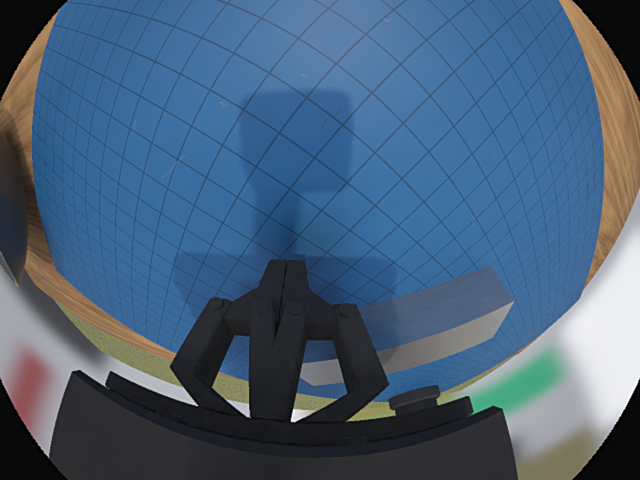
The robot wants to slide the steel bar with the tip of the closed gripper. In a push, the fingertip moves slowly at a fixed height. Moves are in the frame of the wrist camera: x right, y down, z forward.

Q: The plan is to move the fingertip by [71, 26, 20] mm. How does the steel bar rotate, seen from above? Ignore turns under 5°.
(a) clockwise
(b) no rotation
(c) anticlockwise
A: a
